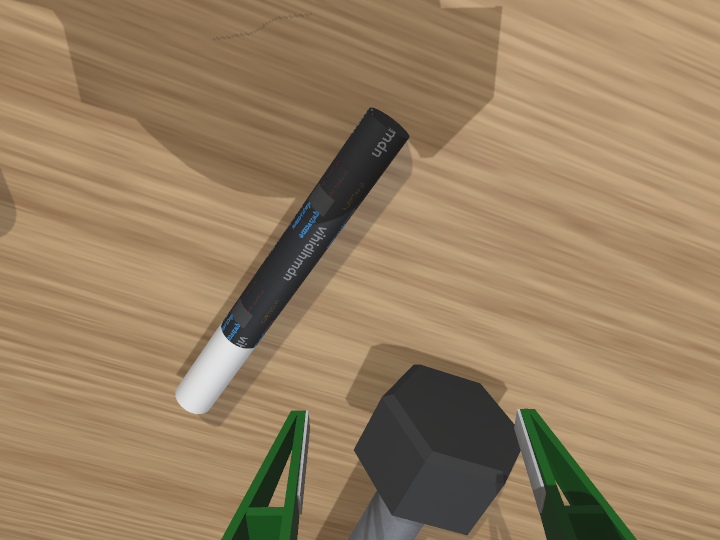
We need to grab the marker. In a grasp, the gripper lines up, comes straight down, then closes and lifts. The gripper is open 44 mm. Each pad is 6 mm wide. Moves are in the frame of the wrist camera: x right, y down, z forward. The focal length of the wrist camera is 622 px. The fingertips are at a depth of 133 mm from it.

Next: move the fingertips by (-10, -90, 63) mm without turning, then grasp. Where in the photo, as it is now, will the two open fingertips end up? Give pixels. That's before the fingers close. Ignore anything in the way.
(295, 85) and (434, 84)

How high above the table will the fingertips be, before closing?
5 mm

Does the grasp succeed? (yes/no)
no

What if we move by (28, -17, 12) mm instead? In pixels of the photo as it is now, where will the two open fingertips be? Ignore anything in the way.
(432, 335) and (622, 334)

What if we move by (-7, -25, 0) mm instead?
(275, 303) and (481, 301)
